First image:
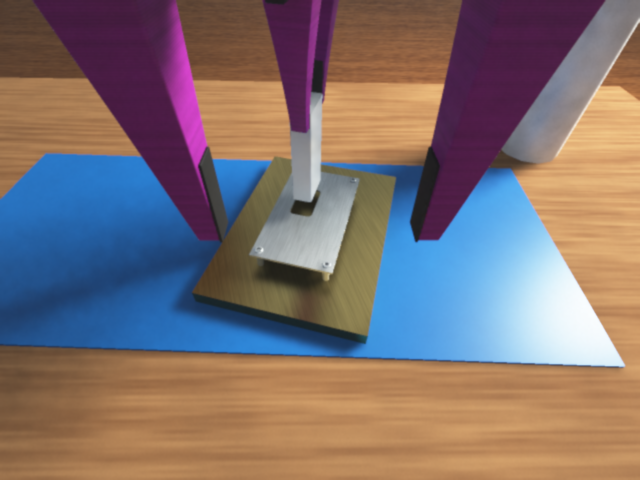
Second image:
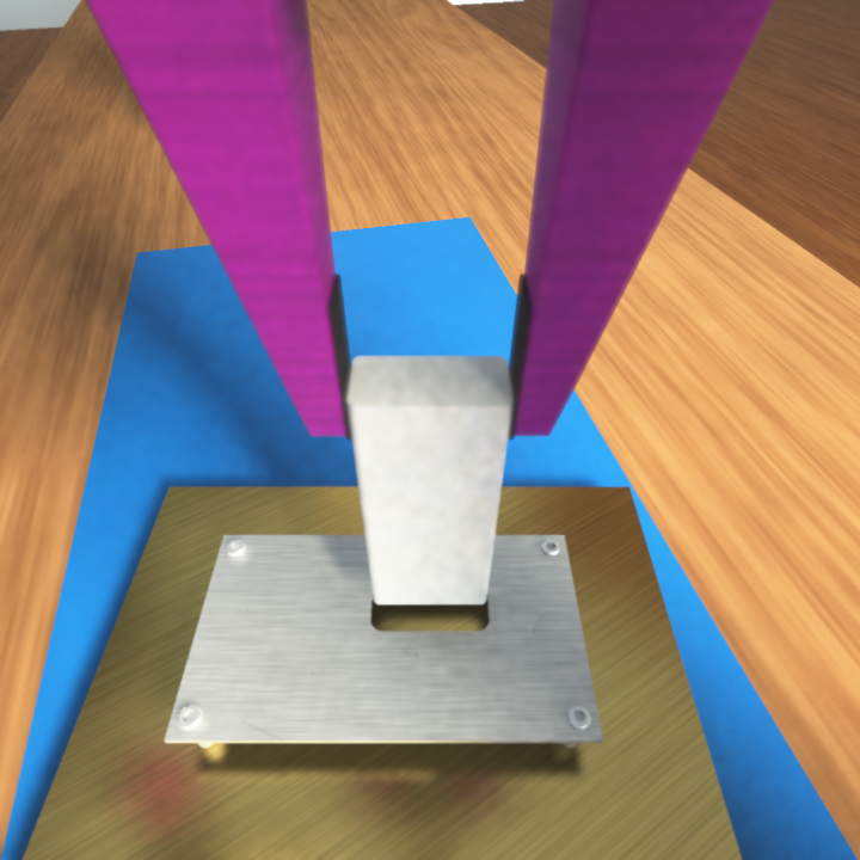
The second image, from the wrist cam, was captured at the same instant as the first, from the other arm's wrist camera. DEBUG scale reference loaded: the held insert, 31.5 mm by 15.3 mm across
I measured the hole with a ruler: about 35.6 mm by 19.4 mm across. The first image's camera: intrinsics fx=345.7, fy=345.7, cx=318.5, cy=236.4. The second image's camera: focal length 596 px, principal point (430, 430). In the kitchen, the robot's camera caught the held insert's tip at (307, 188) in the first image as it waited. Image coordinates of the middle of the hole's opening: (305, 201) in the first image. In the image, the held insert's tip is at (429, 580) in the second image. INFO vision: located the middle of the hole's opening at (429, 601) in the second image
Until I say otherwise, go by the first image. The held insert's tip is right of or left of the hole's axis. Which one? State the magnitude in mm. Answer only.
right, 1.4 mm
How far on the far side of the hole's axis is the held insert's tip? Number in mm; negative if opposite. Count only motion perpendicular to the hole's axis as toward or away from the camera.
-0.4
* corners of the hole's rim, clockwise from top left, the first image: (300, 187), (321, 190), (311, 217), (288, 213)
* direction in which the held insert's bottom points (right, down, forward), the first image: [-0.02, 0.68, 0.73]
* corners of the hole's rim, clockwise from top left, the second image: (373, 573), (486, 573), (490, 631), (369, 631)
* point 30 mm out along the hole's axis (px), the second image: (430, 545)
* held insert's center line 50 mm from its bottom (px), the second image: (429, 463)
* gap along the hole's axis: 14.7 mm
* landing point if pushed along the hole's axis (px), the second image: (429, 605)
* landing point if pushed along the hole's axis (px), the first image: (307, 201)
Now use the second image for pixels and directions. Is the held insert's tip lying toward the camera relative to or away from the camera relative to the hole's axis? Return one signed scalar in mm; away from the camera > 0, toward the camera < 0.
-1.4
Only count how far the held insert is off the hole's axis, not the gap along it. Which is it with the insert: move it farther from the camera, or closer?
Move it farther from the camera, 1.4 mm.
